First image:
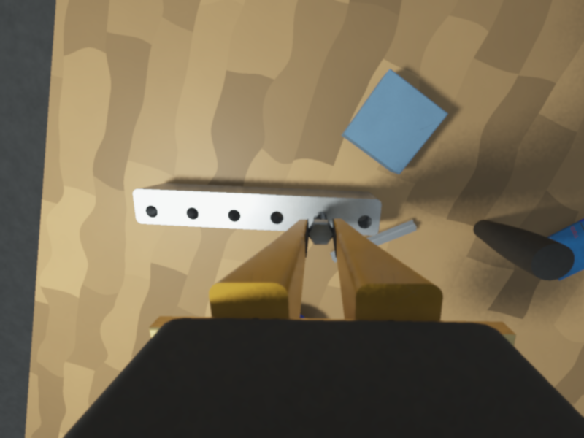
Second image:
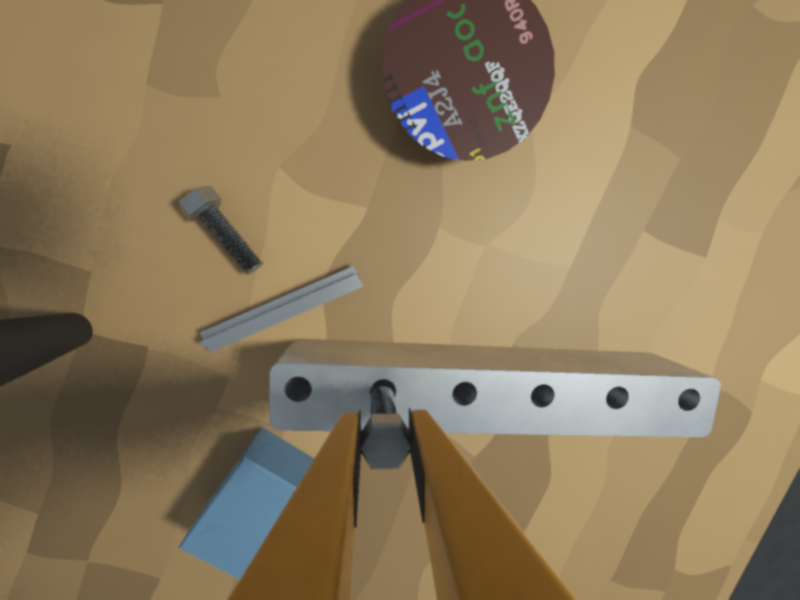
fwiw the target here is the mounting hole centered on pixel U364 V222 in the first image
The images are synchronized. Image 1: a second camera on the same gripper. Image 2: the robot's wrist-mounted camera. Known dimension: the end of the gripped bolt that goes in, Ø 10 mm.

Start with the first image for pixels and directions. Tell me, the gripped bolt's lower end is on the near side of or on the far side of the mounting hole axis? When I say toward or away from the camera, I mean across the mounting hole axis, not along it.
Near side
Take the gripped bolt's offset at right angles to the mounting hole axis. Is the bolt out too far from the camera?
No
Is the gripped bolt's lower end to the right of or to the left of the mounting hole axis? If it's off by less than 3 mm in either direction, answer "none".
Left
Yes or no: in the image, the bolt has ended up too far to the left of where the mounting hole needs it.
Yes
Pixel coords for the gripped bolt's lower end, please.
x=320, y=217
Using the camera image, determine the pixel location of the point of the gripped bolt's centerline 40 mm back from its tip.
x=320, y=233
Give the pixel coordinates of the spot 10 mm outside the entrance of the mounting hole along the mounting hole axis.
x=367, y=225
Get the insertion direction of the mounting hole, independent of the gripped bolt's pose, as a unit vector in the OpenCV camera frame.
[0.08, -0.26, 0.96]
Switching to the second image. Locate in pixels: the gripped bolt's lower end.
x=382, y=396
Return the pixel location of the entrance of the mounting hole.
x=298, y=389
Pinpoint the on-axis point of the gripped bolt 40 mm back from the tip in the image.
x=385, y=445
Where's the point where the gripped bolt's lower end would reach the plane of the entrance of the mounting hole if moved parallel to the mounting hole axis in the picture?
x=382, y=396
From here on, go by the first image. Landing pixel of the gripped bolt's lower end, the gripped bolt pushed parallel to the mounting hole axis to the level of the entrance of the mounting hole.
x=320, y=217
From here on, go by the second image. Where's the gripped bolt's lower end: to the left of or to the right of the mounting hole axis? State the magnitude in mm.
Right, 34.9 mm
